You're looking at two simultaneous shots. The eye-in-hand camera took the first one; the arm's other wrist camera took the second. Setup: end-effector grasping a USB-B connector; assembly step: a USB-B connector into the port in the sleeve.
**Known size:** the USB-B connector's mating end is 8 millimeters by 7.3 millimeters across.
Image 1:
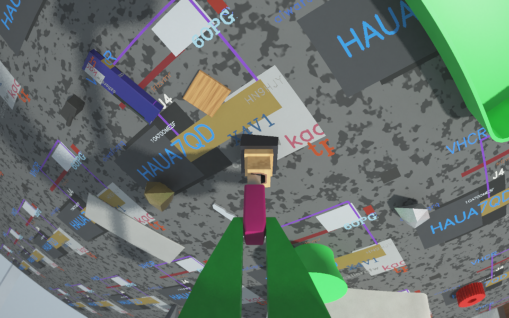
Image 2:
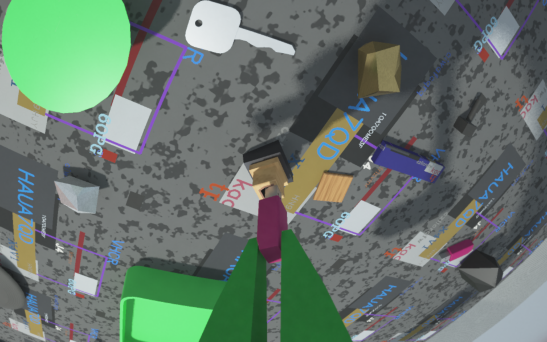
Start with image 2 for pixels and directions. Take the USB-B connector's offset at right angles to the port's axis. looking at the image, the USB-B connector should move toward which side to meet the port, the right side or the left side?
the left side
